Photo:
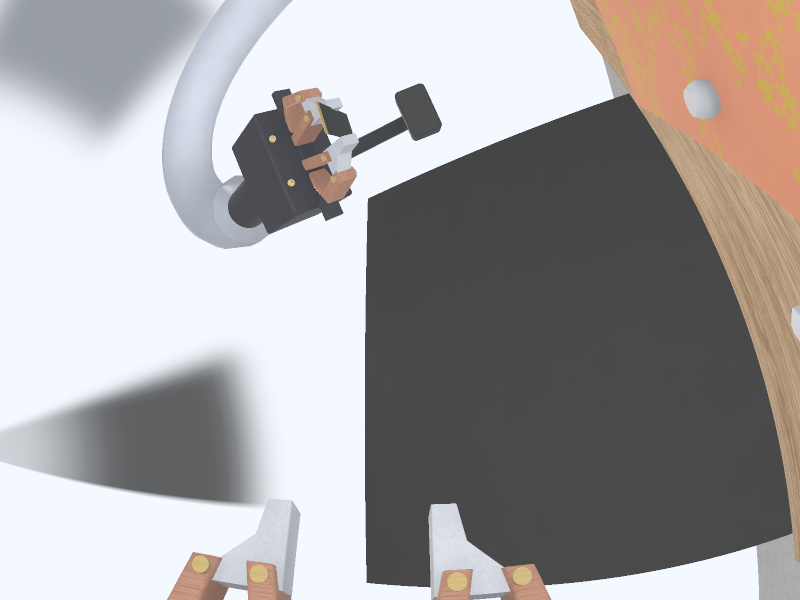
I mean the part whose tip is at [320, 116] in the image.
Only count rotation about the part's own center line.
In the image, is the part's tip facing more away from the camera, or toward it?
toward
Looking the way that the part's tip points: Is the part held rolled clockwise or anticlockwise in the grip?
anticlockwise
